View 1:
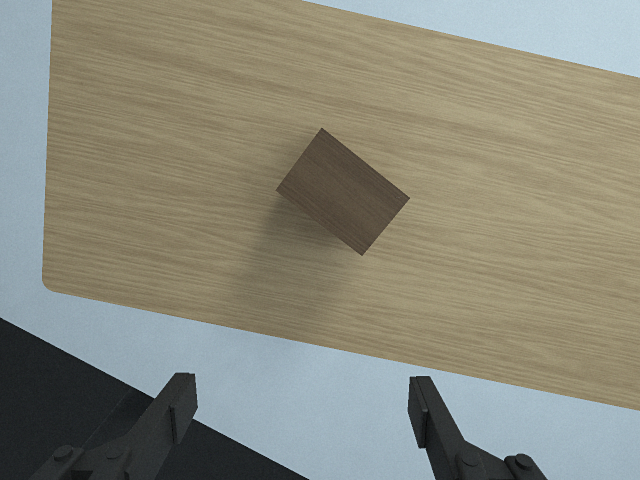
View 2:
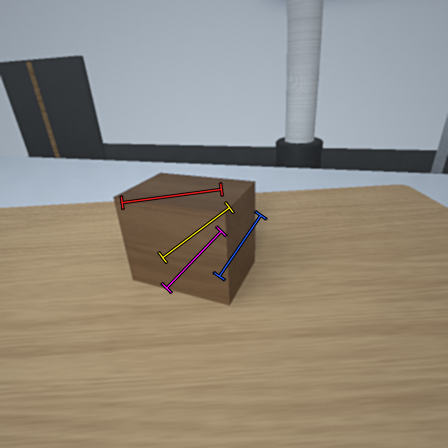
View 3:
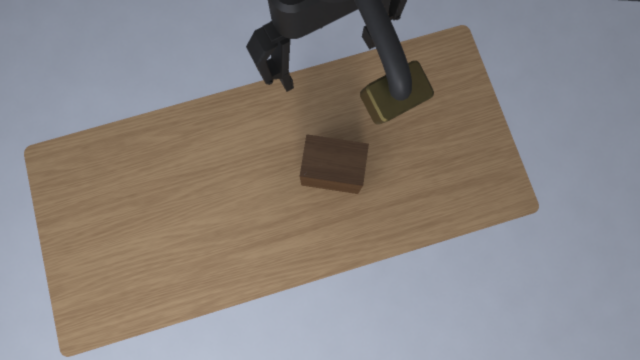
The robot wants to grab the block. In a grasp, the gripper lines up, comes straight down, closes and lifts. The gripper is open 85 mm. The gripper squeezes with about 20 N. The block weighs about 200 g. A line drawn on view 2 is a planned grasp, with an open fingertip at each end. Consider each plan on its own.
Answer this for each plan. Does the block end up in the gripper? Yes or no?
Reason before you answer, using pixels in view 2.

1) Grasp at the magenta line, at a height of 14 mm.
Open fingertips: (166, 288) and (221, 231)
Way in: clear.
The fingers overlap it by 56 mm from their tips.
Width at the pads: 56 mm
Once gripped, the pads press on it head-on.
Weight: about 200 g
Center of mass: (191, 232), 3 mm horizontally from the middle of where it's gripped
The pads can hold that.
Answer: Yes

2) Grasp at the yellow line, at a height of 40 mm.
Open fingertips: (162, 257) and (229, 207)
Way in: clear.
The fingers overlap it by 31 mm from their tips.
Width at the pads: 58 mm
Once gripped, the pads press on it about 5° from head-on.
Weight: about 200 g
Center of mass: (191, 232), 9 mm horizontally from the middle of where it's gripped
The pads can hold that.
Answer: Yes

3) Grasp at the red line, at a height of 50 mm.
Open fingertips: (122, 202) and (221, 189)
Way in: clear.
The fingers overlap it by 20 mm from their tips.
They meet a corner or a slope.
That's too steep for friction to hold.
Answer: No
